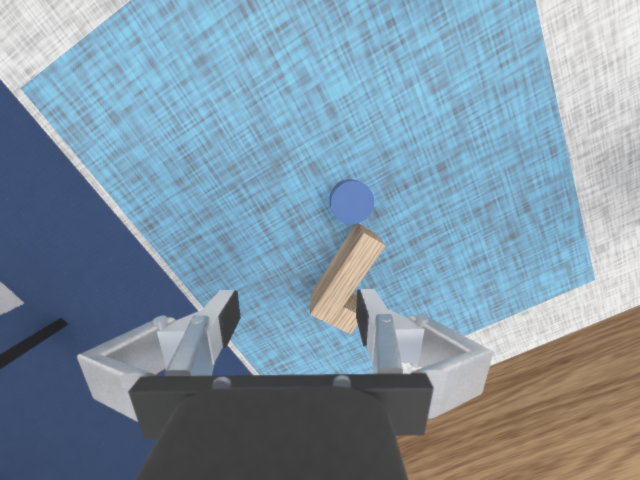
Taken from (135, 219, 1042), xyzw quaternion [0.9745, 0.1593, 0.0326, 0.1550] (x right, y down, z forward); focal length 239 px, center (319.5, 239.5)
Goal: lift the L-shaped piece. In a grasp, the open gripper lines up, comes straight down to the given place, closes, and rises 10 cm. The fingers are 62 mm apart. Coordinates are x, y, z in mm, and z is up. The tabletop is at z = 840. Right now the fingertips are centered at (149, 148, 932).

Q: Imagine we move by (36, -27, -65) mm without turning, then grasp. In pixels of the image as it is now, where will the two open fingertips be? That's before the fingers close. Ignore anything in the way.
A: (297, 298) and (371, 297)

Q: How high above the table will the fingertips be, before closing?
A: 27 mm

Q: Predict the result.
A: It's held firmly, and lifts cleanly.
